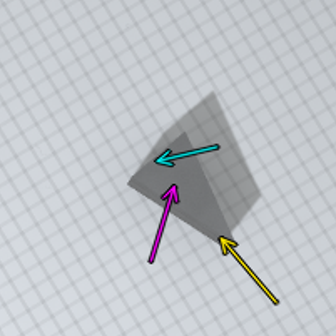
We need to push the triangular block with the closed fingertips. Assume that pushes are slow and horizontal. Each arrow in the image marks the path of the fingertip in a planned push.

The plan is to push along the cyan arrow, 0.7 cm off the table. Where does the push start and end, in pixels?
From (217, 147) to (157, 161)

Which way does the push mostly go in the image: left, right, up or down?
left

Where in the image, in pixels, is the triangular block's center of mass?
(179, 187)

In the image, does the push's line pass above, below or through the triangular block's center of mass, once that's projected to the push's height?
Above it

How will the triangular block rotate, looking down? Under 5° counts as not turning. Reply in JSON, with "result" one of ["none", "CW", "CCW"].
{"result": "CCW"}
